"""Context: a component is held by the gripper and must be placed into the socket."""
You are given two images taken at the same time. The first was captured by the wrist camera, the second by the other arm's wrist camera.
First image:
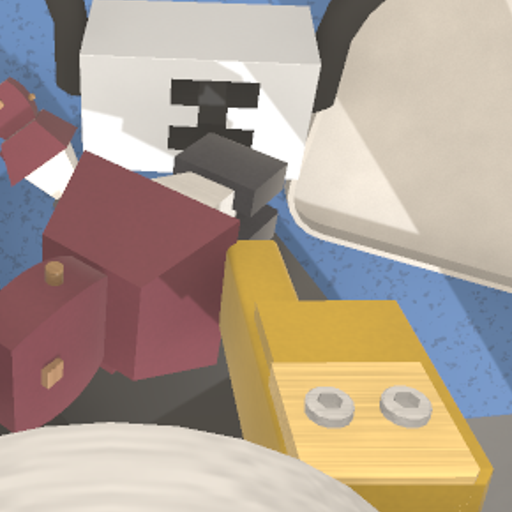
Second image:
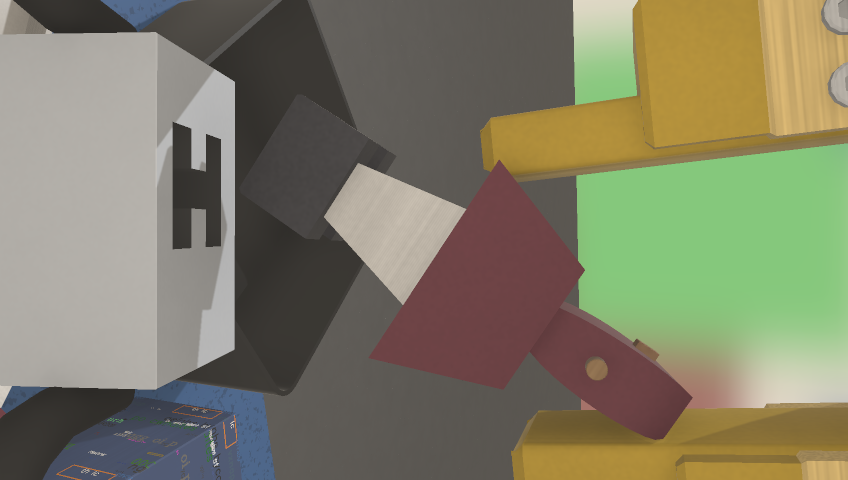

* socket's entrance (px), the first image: [212, 117]
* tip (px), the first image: [243, 183]
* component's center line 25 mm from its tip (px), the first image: [171, 240]
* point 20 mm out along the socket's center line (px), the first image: [212, 179]
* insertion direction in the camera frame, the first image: [0.11, -0.65, 0.75]
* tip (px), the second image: [289, 150]
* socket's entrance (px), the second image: [198, 189]
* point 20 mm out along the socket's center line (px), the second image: [330, 189]
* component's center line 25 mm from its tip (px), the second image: [417, 236]
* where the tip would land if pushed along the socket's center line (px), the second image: [217, 150]
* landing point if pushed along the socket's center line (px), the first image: [242, 147]
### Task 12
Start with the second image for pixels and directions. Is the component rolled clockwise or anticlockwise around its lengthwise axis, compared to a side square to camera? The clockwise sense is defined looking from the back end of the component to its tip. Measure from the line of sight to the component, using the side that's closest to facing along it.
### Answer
anticlockwise
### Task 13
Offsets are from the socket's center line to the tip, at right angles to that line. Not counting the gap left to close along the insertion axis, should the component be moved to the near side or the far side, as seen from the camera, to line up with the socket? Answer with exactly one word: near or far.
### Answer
near
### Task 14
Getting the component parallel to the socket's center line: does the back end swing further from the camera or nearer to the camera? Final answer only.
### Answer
further
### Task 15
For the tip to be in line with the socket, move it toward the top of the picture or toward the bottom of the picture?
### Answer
down
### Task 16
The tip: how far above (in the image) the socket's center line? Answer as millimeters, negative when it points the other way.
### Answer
6.1
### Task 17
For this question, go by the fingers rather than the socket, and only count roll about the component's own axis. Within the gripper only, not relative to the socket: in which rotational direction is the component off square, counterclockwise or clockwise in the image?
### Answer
Clockwise
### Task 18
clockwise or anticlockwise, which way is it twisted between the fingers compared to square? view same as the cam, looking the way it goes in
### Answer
clockwise
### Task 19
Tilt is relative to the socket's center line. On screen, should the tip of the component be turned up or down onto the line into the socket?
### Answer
down
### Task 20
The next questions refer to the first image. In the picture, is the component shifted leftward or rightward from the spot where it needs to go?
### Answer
It's shifted rightward.
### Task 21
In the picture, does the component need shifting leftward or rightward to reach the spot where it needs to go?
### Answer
It needs shifting leftward.
